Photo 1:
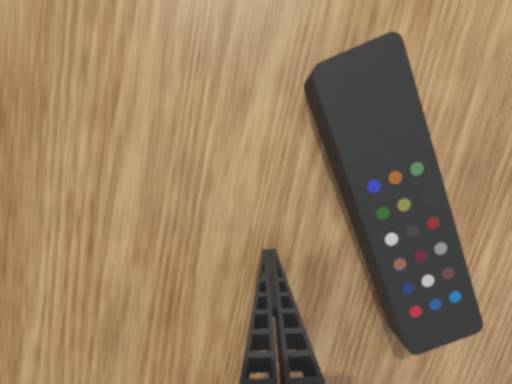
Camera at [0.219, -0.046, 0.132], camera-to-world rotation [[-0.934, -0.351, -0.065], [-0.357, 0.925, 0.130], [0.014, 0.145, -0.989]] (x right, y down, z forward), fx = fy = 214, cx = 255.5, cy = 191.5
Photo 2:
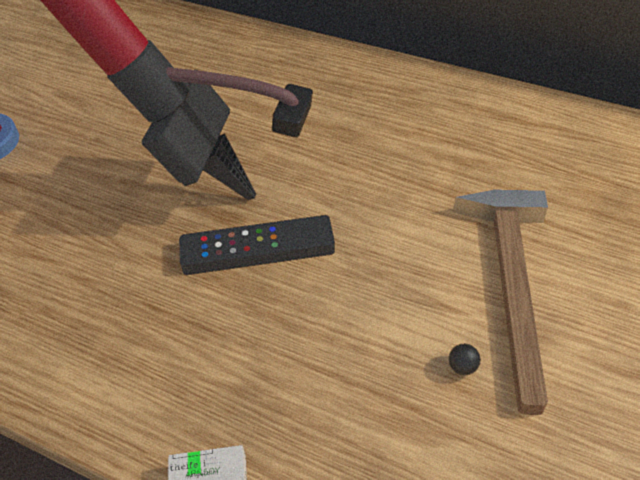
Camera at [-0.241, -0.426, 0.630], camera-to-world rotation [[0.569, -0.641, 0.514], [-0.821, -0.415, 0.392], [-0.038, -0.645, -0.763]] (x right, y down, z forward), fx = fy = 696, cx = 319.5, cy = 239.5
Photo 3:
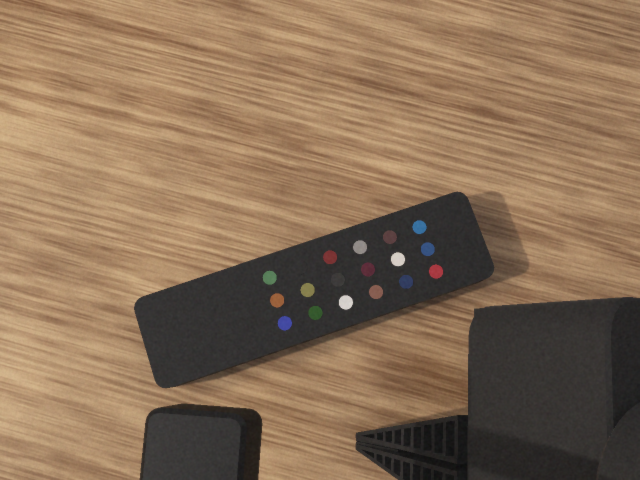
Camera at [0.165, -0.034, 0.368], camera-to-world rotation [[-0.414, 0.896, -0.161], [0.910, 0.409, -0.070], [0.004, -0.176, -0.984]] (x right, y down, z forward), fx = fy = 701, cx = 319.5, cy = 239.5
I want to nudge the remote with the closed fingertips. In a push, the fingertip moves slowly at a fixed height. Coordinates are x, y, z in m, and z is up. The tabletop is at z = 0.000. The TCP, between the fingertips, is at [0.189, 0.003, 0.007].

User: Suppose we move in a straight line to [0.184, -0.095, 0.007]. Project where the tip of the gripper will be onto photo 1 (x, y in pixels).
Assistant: [342, 100]

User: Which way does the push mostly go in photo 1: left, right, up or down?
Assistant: up

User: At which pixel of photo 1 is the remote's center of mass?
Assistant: [394, 207]

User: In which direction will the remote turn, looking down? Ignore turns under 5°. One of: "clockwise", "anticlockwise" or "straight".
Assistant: clockwise

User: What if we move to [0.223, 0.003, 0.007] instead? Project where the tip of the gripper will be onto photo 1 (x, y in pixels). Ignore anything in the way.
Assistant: [217, 235]
